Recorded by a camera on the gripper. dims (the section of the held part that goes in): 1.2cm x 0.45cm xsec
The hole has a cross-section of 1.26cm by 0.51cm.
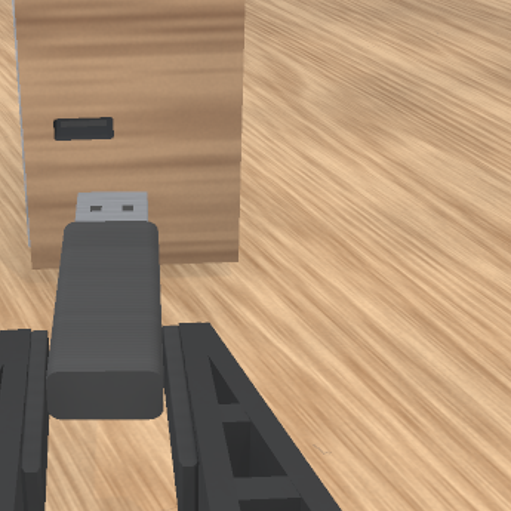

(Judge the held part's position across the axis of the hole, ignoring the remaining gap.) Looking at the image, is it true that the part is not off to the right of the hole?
No

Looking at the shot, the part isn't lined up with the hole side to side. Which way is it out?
Right

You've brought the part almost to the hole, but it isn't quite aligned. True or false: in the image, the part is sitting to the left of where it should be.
False

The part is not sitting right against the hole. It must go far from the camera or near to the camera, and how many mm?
Far from the camera, by 4 mm.

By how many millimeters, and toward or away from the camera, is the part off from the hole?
4 mm toward the camera.

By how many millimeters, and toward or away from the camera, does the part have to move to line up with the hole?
4 mm away from the camera.

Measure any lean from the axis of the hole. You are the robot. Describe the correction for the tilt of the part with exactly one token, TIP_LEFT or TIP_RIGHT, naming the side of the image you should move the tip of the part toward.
TIP_LEFT

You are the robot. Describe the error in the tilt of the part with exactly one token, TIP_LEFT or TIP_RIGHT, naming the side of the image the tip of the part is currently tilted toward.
TIP_RIGHT

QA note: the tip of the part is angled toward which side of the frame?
Right

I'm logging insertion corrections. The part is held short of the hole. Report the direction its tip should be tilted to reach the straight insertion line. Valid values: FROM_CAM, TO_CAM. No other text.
FROM_CAM

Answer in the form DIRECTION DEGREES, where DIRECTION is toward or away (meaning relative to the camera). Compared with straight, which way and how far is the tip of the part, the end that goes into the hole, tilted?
toward 2
